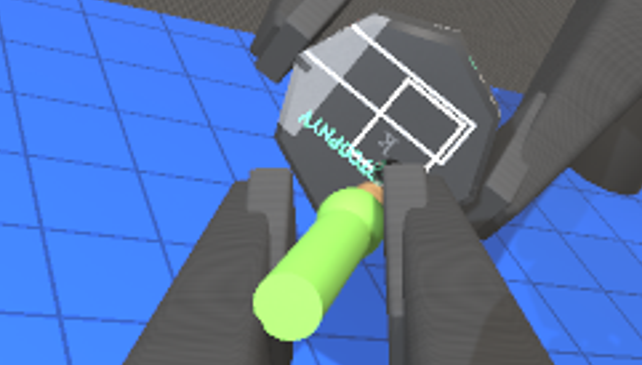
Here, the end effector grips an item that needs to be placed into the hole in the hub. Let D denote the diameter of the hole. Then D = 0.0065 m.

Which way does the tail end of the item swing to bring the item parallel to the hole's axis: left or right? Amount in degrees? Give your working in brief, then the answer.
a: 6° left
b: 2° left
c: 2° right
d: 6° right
Leading end at (369, 200)
30 mm back along its center line: (324, 258)
If it were straight, that would be at (349, 258)
The difference has a component of 24.4 px left
At about 7.64 px/mm, that's 24.4 / 7.64 = 3.2 mm
Its tail end leans asin(3.2 / 30) = 6° that way, so its leading end points right
=> d
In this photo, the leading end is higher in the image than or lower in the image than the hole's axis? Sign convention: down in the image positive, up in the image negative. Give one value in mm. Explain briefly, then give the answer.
Leading end at (369, 200), hole at (390, 176)
Gap along the axis ≈ 24.7 mm
Pushed straight in, it lands at (381, 165)
Its miss has a component of 11.1 px up in the image
Scale that way ≈ 5.45 px/mm
Offset = 11.1 / 5.45 = 2.0 mm
=> -2.0
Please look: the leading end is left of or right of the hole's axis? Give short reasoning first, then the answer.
Leading end at (369, 200), hole at (390, 176)
Gap along the axis ≈ 24.7 mm
Pushed straight in, it lands at (381, 165)
Its miss has a component of 8.6 px left
Scale that way ≈ 5.57 px/mm
Offset = 8.6 / 5.57 = 1.5 mm
=> Left
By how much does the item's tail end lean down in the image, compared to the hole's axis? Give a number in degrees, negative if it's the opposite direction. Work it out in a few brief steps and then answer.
Leading end at (369, 200)
30 mm back along its center line: (324, 258)
If it were straight, that would be at (349, 258)
The difference has a component of 1.3 px down in the image
At about 7.41 px/mm, that's 1.3 / 7.41 = 0.2 mm
Its tail end leans asin(0.2 / 30) = 0° that way
=> 0
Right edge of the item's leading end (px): (387, 201)
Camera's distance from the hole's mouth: 19.5 cm
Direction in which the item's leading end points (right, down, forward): [0.22, -0.16, 0.96]
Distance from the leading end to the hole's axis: 2.6 mm
